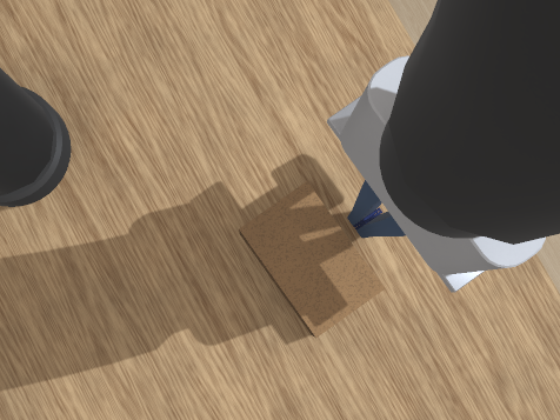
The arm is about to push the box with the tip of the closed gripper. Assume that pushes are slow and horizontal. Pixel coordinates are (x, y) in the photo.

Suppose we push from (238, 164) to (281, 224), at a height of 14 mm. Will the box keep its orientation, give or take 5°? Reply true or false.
true
